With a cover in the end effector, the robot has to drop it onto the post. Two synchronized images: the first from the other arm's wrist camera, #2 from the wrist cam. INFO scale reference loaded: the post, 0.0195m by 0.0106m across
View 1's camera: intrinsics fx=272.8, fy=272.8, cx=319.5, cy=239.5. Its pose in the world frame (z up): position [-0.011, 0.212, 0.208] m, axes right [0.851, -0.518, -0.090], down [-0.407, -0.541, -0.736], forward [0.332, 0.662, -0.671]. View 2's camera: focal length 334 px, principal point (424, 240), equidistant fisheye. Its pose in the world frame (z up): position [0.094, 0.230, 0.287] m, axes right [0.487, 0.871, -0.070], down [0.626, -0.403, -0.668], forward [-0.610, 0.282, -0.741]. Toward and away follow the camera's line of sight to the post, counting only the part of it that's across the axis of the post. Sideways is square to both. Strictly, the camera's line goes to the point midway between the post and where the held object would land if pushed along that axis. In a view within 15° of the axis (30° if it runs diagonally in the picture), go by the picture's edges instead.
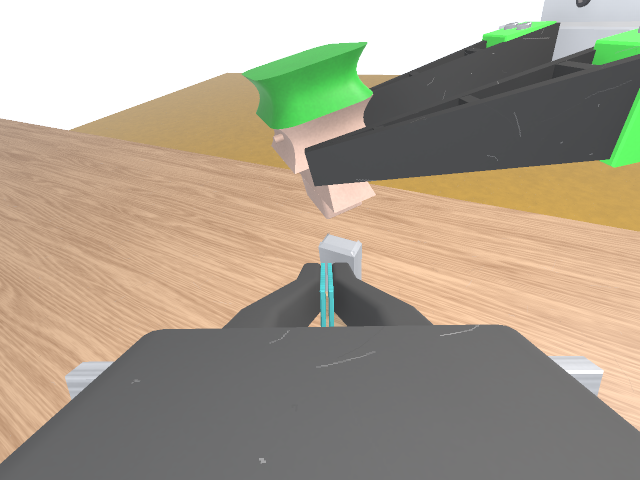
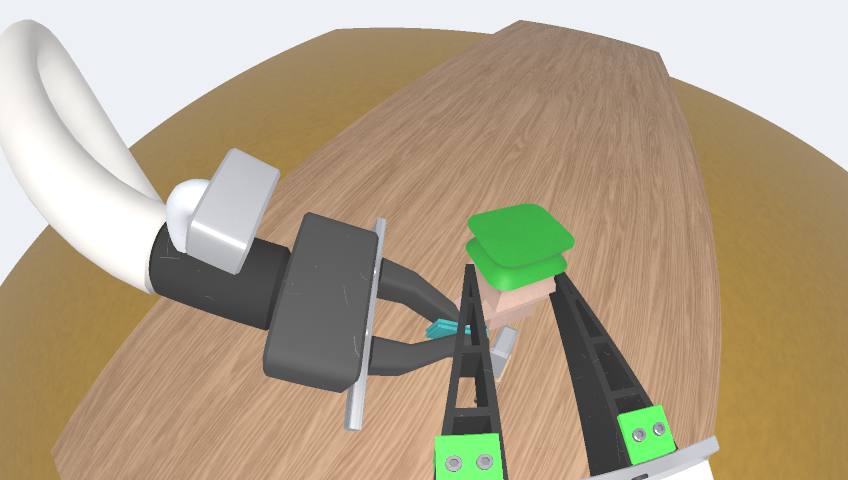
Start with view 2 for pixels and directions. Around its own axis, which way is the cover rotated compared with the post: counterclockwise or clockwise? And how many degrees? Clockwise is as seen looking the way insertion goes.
clockwise, 41°
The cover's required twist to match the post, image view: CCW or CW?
CCW
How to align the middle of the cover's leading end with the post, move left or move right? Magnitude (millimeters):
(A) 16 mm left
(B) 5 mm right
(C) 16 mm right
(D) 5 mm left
B
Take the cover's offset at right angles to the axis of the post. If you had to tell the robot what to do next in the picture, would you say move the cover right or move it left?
I'd say move it right.
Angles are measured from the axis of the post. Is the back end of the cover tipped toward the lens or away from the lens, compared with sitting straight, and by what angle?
Away from the lens, 9°
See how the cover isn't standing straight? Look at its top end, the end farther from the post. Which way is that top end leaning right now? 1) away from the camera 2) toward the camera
1
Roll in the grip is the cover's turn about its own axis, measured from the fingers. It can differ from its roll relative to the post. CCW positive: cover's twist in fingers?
+19°
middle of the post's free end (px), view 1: (339, 242)
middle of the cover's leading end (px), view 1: (332, 199)
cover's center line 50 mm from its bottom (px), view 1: (298, 60)
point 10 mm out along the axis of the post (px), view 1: (339, 226)
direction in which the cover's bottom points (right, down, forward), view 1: [0.24, 0.74, 0.63]
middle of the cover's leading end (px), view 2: (503, 311)
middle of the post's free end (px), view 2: (505, 339)
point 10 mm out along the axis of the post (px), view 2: (507, 331)
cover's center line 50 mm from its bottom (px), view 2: (521, 231)
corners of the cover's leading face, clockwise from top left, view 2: (475, 307), (516, 293), (532, 315), (489, 331)
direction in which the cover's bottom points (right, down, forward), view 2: [0.02, 0.77, 0.64]
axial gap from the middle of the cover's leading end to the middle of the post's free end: 29 mm
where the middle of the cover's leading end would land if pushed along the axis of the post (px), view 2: (497, 336)
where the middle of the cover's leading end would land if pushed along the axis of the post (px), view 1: (336, 248)
